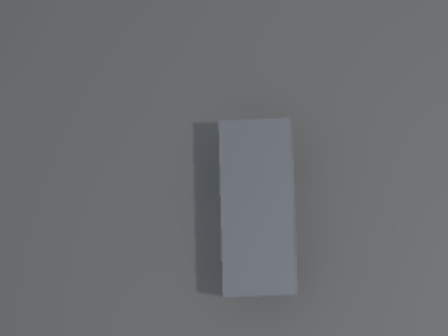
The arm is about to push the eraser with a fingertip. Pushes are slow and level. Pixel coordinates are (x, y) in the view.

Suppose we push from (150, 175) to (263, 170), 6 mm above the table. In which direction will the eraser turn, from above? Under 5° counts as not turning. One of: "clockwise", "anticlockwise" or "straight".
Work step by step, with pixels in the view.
In the view, it goes mostly right.
The center of mass is at (259, 209).
The push's line passes above the center of mass.
Pushing right, above the center of mass, turns it clockwise.
Answer: clockwise
